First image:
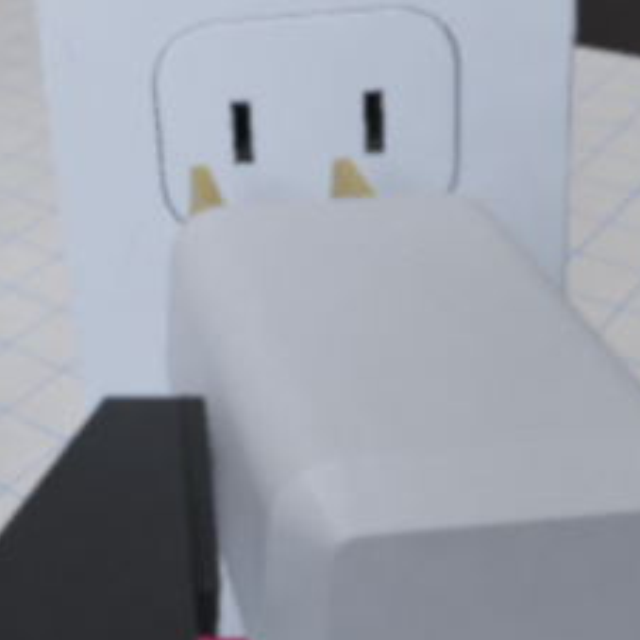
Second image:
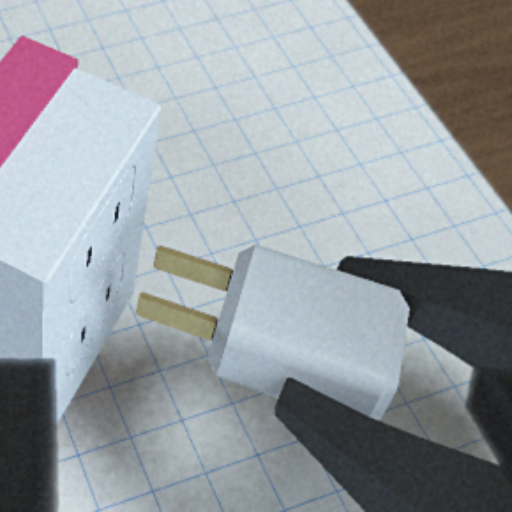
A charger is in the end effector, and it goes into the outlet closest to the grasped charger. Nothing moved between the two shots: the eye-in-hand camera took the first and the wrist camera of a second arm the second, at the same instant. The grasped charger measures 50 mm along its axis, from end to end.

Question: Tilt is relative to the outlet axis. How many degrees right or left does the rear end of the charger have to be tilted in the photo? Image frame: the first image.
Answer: 9° left.

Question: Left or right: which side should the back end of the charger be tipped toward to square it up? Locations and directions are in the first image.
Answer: Left

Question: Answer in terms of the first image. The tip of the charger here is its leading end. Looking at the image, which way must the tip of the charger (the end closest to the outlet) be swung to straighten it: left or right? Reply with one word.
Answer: right

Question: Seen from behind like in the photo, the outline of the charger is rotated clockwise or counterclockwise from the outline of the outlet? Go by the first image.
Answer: clockwise

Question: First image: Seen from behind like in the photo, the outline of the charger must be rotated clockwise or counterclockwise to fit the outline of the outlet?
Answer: counterclockwise

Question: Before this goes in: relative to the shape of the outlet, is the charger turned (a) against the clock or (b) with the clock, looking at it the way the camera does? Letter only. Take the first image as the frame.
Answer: b

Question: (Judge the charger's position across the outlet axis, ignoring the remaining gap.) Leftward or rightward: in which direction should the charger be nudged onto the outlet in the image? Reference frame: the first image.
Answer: Rightward

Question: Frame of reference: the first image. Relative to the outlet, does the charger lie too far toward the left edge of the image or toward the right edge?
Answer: It lies too far toward the left edge.
